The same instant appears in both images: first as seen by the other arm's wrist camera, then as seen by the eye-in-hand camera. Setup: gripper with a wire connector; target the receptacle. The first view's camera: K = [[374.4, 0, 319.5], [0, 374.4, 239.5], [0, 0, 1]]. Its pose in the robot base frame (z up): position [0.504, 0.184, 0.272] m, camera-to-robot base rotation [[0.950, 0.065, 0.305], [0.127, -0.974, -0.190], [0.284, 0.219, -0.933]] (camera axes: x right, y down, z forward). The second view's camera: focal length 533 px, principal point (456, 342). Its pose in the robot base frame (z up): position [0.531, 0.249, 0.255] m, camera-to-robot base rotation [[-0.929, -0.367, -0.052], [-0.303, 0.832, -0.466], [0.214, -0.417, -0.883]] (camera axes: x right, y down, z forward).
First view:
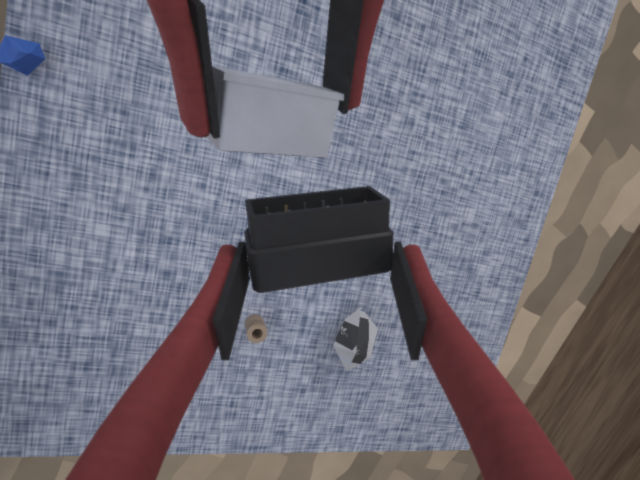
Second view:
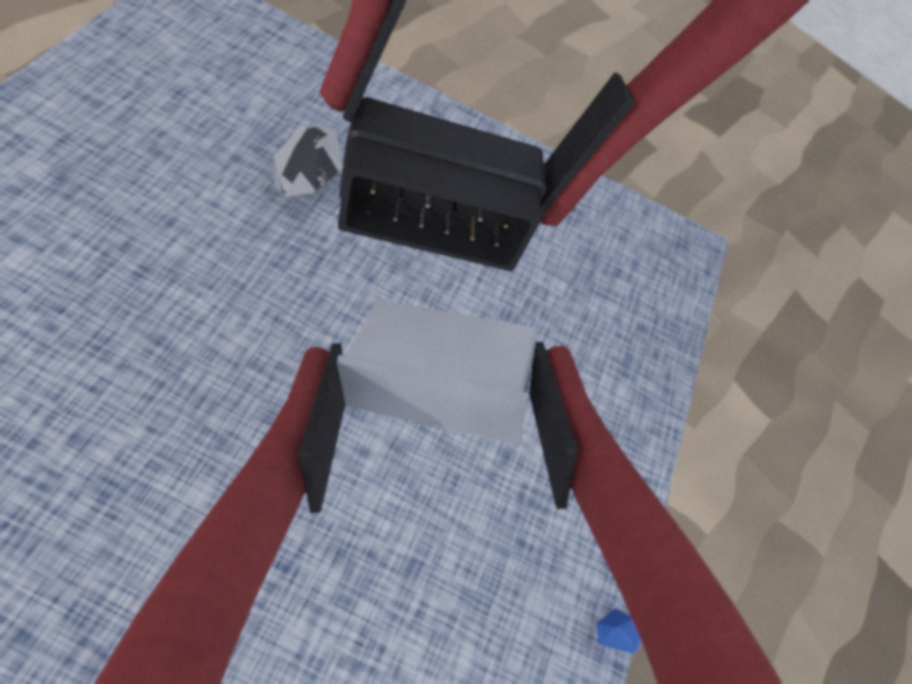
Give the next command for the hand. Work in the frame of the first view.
Swing the wire connector's tail end 14 degrees left and 4 degrees to the far side, pivoting on its leading end. Twist it 17 degrees clockwise, as seen from its tail end. Shift the wire connector 13.8 mm right and 18.5 mm to the near side. Then slide it straight in.
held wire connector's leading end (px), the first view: (269, 148)
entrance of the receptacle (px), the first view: (315, 200)
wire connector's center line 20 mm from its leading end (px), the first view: (279, 86)
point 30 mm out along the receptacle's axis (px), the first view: (311, 96)
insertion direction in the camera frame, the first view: [0.04, 0.92, 0.40]
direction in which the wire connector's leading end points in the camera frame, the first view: [-0.21, 0.88, 0.43]
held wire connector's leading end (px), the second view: (454, 334)
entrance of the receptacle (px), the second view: (437, 224)
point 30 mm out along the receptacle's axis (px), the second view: (425, 333)
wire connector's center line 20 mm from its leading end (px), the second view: (431, 397)
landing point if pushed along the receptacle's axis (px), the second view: (457, 292)
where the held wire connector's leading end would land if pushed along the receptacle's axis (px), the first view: (272, 186)
